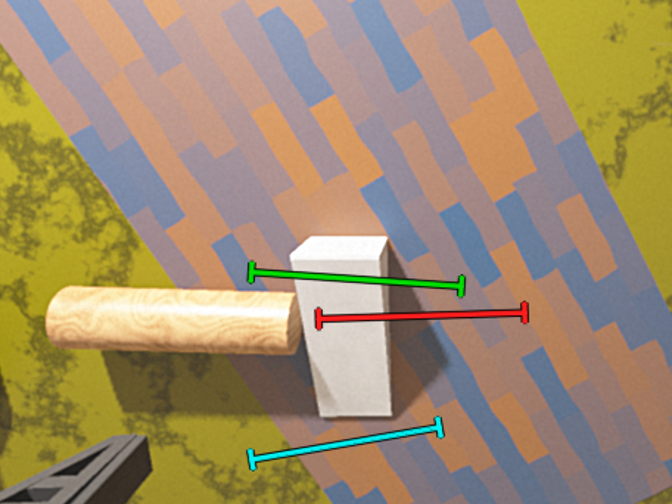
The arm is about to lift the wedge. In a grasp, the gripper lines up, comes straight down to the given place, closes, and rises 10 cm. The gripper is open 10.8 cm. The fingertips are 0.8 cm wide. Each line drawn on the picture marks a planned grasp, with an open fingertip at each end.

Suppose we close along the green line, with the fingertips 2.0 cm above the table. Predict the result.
It's held firmly, and lifts cleanly.
